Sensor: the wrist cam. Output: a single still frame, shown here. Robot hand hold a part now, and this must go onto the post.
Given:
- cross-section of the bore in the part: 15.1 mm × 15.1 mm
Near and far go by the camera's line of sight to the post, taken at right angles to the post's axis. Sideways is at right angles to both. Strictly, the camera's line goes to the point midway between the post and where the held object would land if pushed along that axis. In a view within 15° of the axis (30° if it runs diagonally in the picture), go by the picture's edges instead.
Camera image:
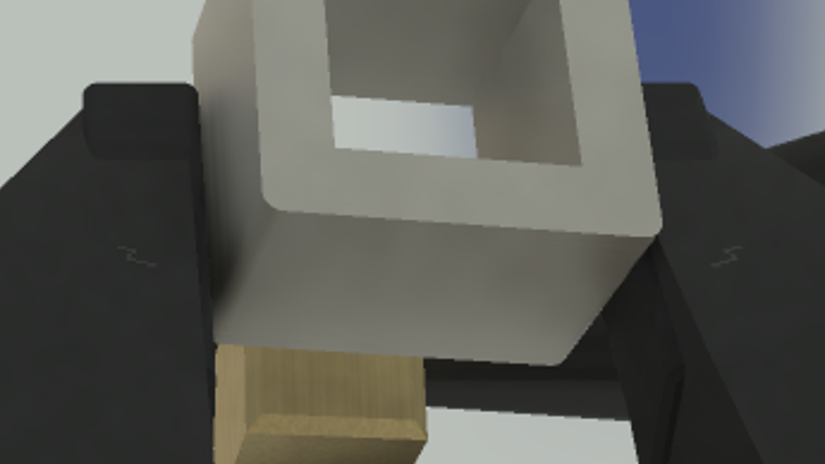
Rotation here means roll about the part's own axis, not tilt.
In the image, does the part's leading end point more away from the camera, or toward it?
away
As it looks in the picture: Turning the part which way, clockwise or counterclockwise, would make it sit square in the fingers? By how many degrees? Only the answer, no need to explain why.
clockwise, 1 degree
